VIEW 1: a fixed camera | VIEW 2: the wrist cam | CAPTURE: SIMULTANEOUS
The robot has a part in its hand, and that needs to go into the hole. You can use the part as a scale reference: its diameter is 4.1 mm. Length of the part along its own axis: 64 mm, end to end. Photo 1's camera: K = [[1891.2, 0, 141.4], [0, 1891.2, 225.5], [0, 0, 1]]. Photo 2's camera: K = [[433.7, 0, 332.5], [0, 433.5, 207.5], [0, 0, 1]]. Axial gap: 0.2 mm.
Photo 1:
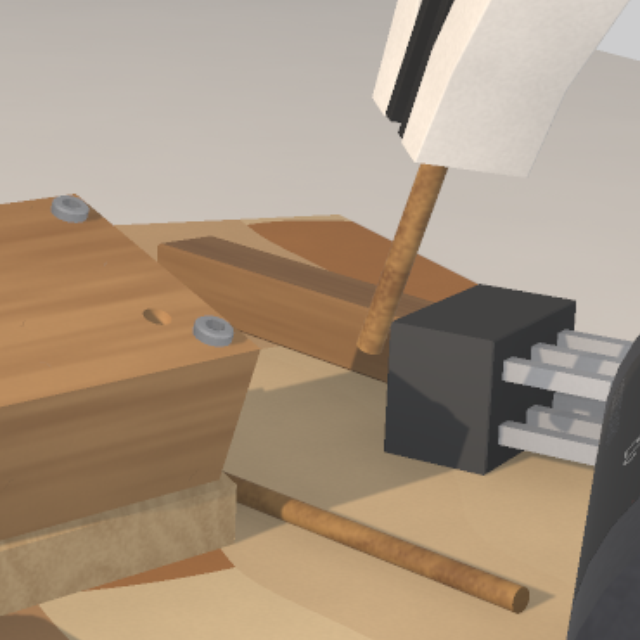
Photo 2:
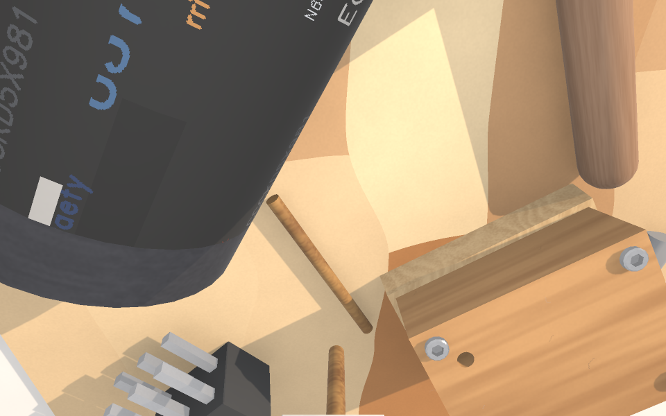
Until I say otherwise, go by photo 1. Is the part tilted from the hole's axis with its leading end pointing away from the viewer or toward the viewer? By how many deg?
0 deg
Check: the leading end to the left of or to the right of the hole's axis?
Right
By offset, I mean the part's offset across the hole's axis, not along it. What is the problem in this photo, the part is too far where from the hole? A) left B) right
B
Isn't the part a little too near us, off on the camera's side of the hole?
No
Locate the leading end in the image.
(369, 347)
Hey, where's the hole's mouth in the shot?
(157, 316)
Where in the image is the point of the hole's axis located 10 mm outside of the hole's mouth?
(173, 261)
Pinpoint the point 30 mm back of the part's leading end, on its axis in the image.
(428, 182)
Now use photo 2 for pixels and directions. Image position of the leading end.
(336, 352)
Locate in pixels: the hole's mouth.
(465, 359)
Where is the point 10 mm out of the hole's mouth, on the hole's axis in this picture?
(477, 382)
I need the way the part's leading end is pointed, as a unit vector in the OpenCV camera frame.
[0.01, -0.22, 0.98]
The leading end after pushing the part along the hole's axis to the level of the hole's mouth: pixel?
(336, 351)
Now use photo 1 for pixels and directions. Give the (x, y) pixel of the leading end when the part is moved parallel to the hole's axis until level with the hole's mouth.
(368, 348)
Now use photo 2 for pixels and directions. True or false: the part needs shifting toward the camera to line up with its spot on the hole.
False
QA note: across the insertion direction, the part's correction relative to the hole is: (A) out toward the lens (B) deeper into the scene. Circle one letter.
B
